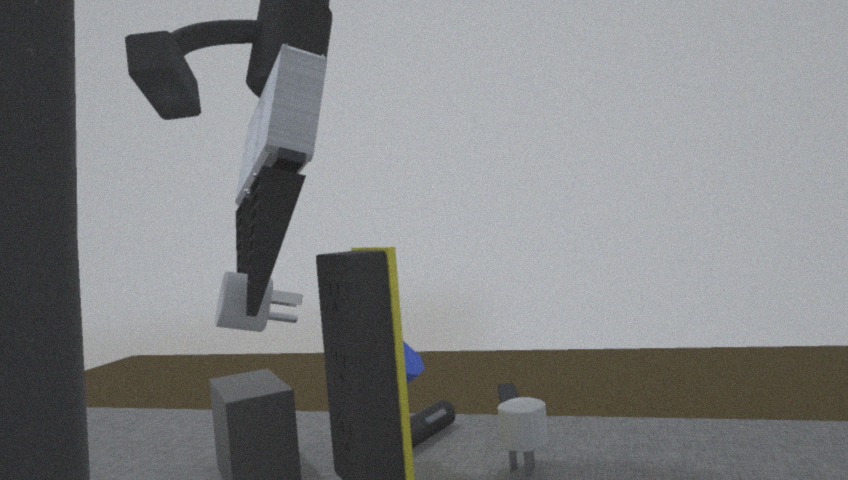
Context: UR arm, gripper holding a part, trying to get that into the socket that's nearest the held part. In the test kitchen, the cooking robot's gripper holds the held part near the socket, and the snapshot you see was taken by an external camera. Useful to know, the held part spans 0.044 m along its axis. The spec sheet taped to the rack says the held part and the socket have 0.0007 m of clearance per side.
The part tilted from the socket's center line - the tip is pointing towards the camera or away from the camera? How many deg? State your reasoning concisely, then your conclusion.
If it were straight, the part would be seen about 72° from end-on
It's seen about 78° from end-on
Its tail end leans 78 - 72 = 6° away from the camera, so its tip points towards the camera
=> towards, 6°
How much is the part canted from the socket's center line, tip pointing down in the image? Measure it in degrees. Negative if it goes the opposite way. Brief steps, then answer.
Tip at x=298, y=309
30 mm back along its center line: x=246, y=302
If it were straight, that would be at x=247, y=317
The difference has a component of 14.8 px up in the image
At about 1.76 px/mm, that's 14.8 / 1.76 = 8.4 mm
Its tail end leans asin(8.4 / 30) = 16° that way, so its tip points down in the image
=> +16
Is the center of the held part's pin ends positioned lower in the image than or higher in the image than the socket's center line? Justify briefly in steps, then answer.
Tip at x=298, y=309, socket at x=334, y=297
Gap along the axis ≈ 23.6 mm
Pushed straight in, it lands at x=335, y=303
Its miss has a component of 6.1 px down in the image
Scale that way ≈ 1.64 px/mm
Offset = 6.1 / 1.64 = 3.7 mm
=> lower
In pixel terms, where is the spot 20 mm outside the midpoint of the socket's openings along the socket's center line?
x=303, y=302
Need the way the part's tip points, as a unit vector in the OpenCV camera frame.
[0.90, 0.18, 0.39]
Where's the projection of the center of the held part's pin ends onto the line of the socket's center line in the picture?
x=297, y=303
